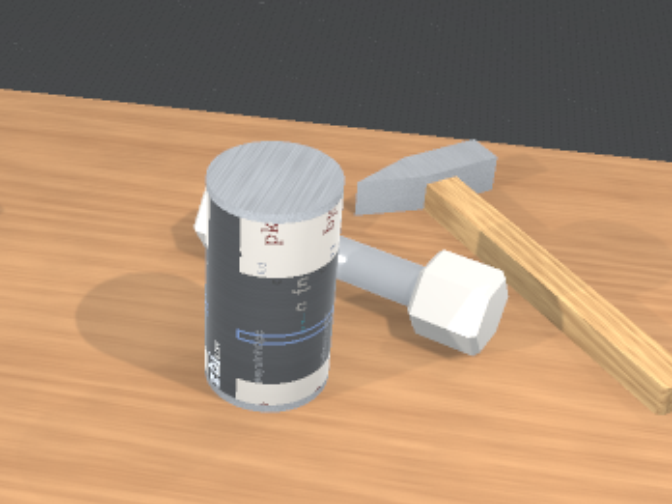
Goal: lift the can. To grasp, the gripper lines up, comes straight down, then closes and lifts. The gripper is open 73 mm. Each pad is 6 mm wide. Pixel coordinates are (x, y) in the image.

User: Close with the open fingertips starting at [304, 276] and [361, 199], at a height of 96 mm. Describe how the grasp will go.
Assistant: A finger catches its edge, and pushes it aside.
